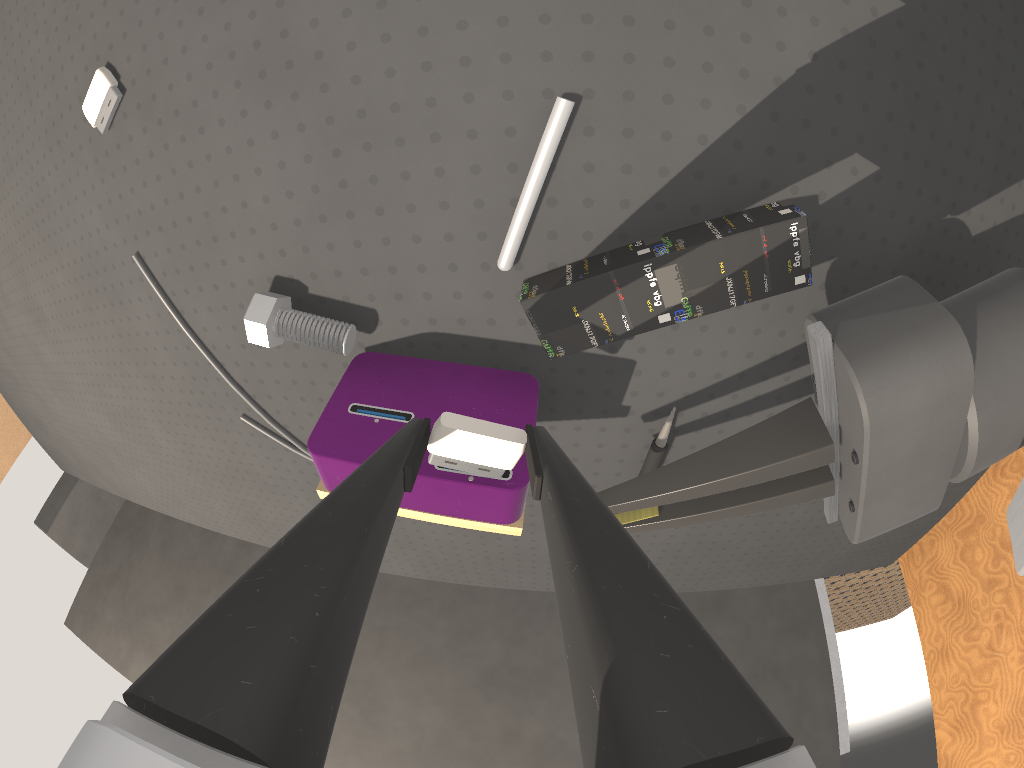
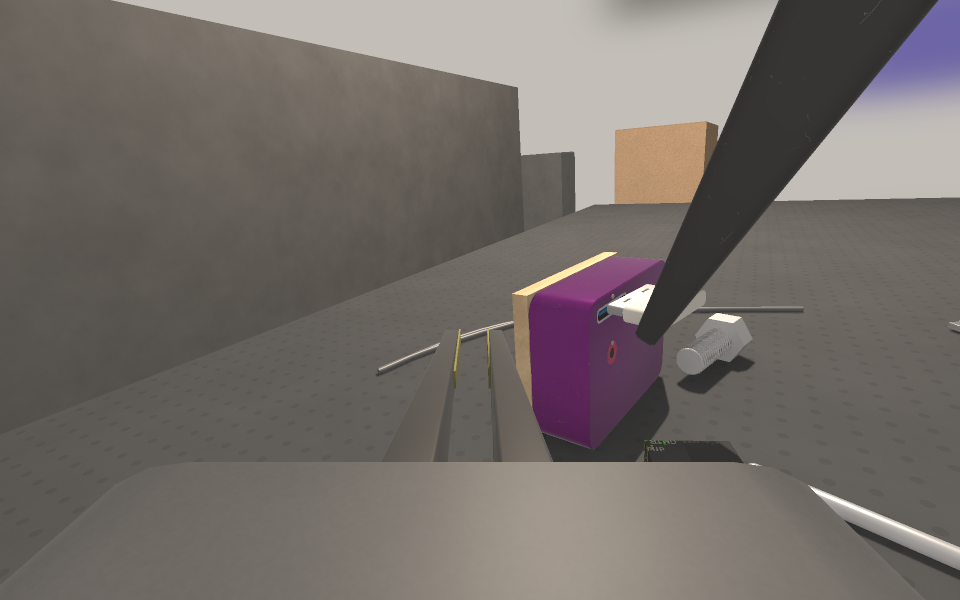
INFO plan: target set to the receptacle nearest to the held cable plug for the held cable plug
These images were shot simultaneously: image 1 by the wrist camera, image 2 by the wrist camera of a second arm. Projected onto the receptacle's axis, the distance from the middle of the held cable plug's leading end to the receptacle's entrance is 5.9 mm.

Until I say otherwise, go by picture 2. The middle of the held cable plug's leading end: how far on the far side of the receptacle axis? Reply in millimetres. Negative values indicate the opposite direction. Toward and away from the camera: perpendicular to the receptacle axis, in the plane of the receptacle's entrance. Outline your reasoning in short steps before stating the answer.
Picture 2: leading end at [628, 298], receptacle at [612, 307]
Picture 1: leading end at [465, 467], receptacle at [473, 468]
Let g be the gap along the axis, d the offset away from picture 2's camera, and s the offset downward in picture 2
s ≈ -4.7 mm
In picture 2 it looks 5.9 mm out along the axis: 0.93 g + 0.37 d = 5.9
In picture 1 it looks -3.1 mm across the axis (right is positive): -0.89 d + 0.45 s = -3.1
Solving: g = 5.9 mm, d = 1.1 mm
Final answer: 1.1

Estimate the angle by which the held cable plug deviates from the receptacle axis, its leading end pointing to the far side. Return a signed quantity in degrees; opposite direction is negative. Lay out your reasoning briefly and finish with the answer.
If it were straight, the held cable plug would be seen about 70° from end-on
It's seen about 55° from end-on
Its tail end leans 70 - 55 = 15° to the near side, so its leading end points to the far side
Final answer: 15

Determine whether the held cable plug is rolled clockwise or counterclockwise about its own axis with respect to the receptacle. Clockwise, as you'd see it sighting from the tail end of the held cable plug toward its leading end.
Counterclockwise

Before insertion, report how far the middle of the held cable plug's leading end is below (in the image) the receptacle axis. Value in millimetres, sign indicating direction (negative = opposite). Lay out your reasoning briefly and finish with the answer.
Leading end at [628, 298], receptacle at [612, 307]
Gap along the axis ≈ 5.9 mm
Pushed straight in, it lands at [614, 296]
Its miss has a component of 11.0 px toward the top of the picture
Scale that way ≈ 2.31 px/mm
Offset = 11.0 / 2.31 = 4.8 mm
Final answer: -4.8
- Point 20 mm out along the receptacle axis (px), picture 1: [474, 436]
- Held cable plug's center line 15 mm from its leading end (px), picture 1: [475, 445]
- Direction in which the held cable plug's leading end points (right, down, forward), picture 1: [-0.34, 0.65, 0.68]
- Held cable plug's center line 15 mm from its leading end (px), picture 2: [659, 304]
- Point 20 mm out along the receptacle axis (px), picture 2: [659, 313]
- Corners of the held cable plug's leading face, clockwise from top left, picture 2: [606, 305], [648, 283], [648, 291], [607, 314]
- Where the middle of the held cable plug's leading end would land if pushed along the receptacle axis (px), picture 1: [465, 476]

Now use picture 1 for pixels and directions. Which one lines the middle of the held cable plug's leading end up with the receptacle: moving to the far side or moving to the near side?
Far side

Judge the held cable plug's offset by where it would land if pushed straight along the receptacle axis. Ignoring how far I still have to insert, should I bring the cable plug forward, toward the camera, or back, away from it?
I should bring it back.
